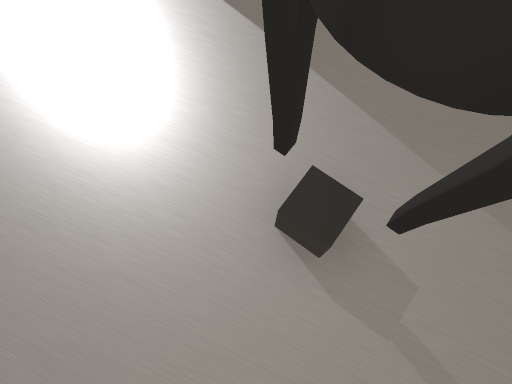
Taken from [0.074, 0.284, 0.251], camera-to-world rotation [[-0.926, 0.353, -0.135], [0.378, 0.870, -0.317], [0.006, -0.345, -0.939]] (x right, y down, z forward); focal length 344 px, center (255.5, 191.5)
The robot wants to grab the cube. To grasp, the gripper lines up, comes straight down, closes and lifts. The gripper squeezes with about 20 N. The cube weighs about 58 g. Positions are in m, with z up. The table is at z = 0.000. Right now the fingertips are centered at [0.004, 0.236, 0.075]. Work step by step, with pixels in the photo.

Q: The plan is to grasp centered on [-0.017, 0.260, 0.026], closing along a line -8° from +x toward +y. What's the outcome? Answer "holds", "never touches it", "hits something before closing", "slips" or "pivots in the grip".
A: Open fingertips: [318, 240] and [410, 216]
Their height above the table: 0.026 m
Way in: a finger hits the cube at [324, 243].
Answer: hits something before closing
